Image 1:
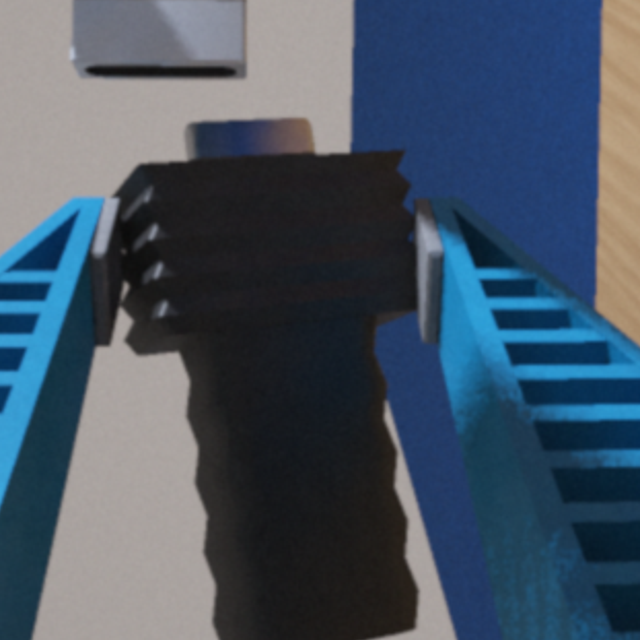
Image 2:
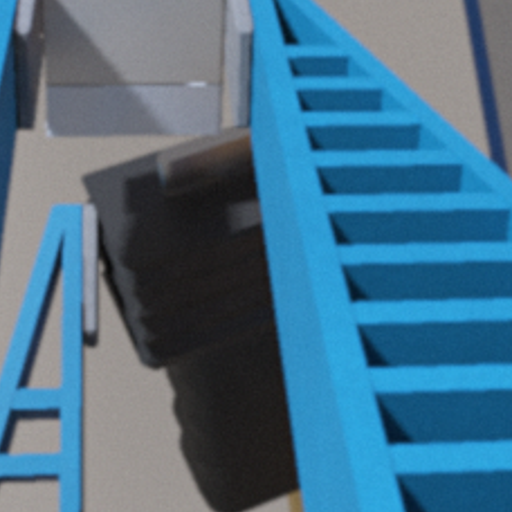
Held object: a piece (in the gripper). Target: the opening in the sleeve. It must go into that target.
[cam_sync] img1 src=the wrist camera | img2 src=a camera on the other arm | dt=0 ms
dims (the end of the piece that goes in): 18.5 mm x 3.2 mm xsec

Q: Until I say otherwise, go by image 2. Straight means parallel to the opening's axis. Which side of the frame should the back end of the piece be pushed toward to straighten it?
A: Left

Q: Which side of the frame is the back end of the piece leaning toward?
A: Right

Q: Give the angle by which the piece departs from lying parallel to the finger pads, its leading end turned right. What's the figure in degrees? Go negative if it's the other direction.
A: -8

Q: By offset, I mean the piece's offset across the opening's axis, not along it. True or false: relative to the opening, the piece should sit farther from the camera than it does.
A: False

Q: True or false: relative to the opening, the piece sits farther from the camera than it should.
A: True

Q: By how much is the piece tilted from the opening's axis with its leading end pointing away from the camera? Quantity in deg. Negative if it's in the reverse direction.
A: 0

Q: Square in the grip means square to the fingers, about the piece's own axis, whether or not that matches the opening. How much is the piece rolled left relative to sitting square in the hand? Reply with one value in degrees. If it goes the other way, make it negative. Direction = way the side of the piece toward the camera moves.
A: -18

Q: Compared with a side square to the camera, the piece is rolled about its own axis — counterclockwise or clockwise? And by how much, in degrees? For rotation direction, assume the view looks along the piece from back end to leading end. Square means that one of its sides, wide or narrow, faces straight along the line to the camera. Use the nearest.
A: clockwise, 16°

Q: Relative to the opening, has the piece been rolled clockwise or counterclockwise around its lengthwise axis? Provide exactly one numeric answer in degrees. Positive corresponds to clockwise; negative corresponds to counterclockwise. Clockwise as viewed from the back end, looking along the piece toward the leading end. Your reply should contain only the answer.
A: +18

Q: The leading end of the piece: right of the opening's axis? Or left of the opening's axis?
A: right

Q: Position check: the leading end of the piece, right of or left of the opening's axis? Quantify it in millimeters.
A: right, 11.6 mm
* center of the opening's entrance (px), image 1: (161, 71)
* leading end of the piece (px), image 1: (247, 122)
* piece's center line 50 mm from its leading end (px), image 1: (298, 485)
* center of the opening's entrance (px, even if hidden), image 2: (134, 119)
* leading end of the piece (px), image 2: (218, 137)
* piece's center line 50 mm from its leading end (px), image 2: (251, 378)
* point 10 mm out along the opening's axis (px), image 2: (134, 175)
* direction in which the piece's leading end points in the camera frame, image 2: [-0.09, -0.83, -0.55]
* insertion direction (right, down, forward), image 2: [0.04, -0.84, -0.55]
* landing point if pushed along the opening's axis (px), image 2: (219, 103)
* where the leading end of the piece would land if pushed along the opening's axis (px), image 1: (247, 79)
